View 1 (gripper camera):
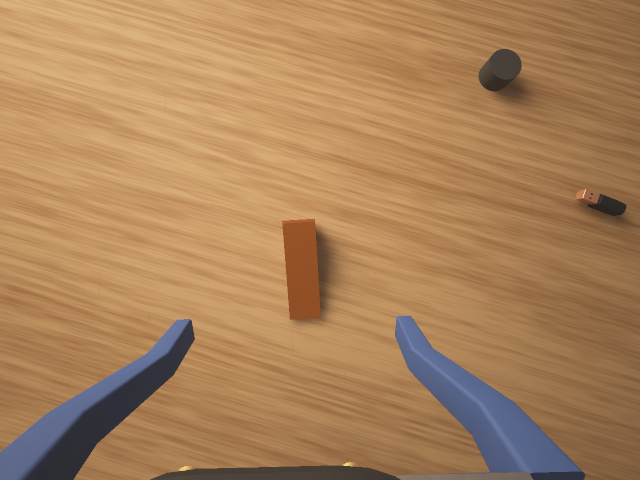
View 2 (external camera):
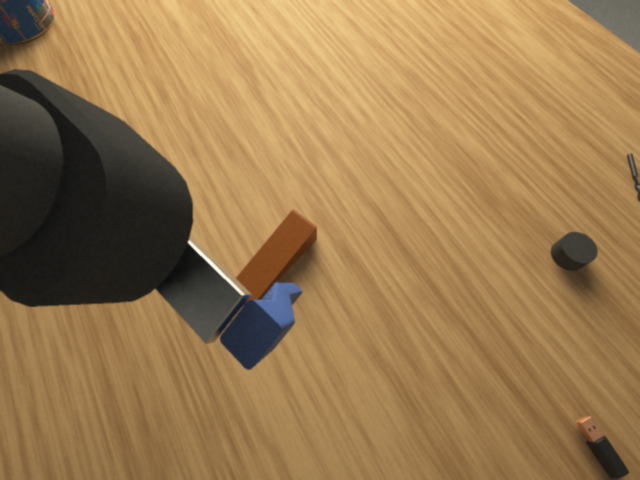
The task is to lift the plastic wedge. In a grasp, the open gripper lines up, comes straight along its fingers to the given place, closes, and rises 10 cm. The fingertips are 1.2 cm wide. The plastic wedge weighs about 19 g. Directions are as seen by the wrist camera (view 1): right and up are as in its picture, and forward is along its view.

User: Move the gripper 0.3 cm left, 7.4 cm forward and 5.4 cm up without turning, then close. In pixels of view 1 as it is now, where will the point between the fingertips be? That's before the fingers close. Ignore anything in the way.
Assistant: (299, 223)

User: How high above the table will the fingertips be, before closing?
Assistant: 1.8 cm

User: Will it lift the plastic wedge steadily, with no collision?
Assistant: Yes.

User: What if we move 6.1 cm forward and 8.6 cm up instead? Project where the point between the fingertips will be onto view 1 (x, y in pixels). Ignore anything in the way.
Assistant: (302, 176)

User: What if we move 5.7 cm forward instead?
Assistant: (302, 302)

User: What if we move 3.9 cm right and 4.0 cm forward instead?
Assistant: (363, 308)

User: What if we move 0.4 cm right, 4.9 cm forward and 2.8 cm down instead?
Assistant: (308, 349)

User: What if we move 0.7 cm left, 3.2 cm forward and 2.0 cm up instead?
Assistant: (287, 277)

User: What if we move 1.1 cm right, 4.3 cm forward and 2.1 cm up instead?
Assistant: (318, 273)

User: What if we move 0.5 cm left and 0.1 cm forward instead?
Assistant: (285, 327)
